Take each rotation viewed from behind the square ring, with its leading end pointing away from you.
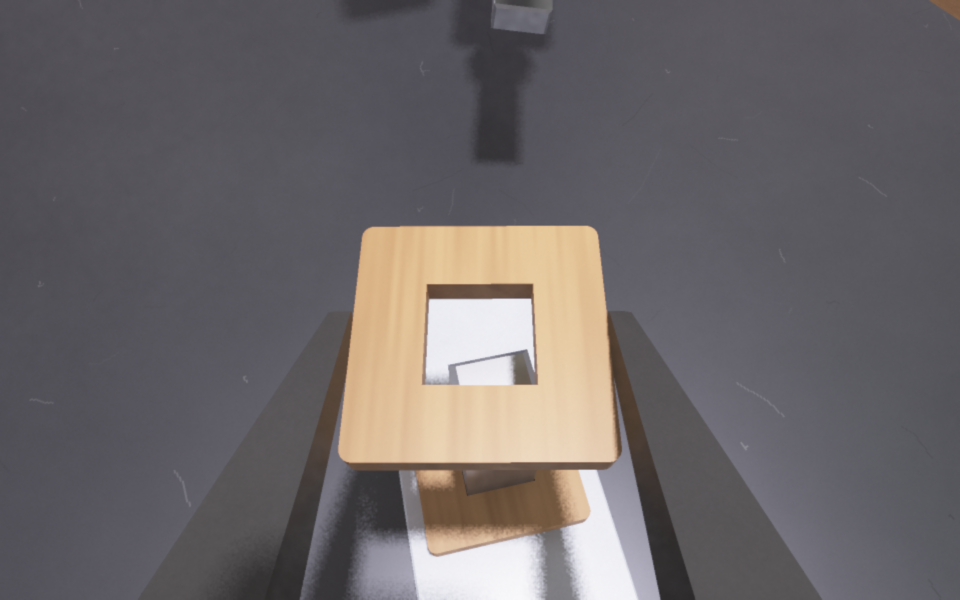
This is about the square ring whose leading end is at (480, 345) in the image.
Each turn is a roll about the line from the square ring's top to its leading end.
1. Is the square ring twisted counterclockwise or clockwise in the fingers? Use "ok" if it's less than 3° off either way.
ok
